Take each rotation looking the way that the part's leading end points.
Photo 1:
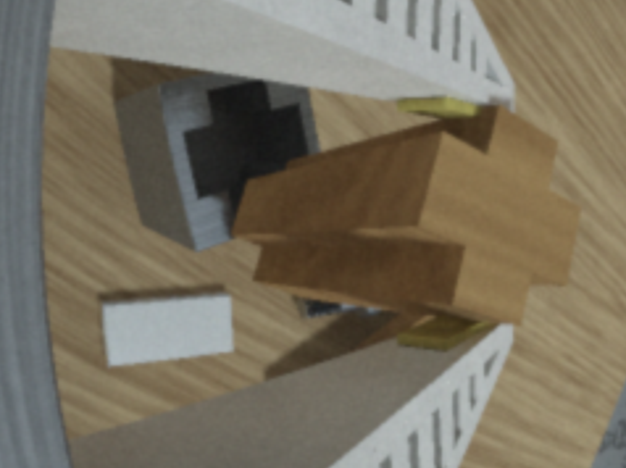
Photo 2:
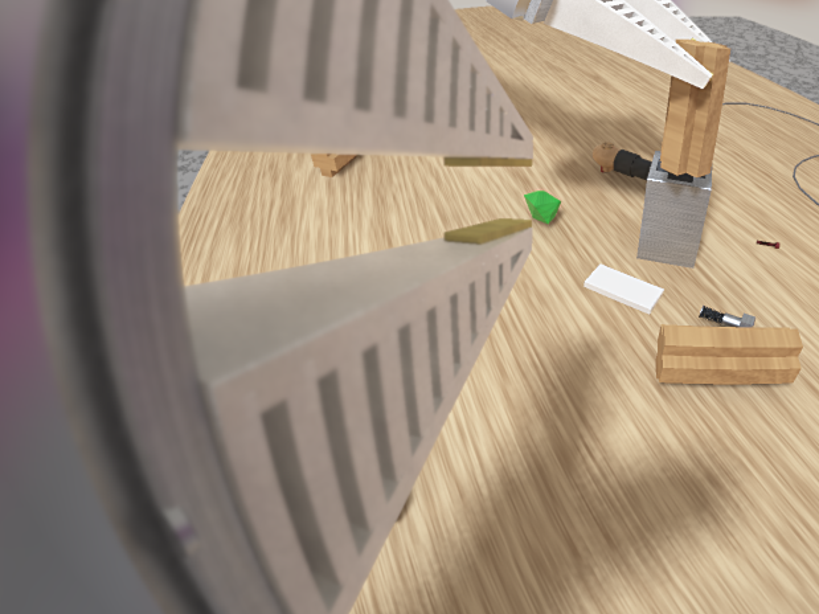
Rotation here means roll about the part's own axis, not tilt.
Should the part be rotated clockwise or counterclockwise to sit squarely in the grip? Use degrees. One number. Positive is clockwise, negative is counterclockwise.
-21

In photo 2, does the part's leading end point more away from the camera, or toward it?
Away
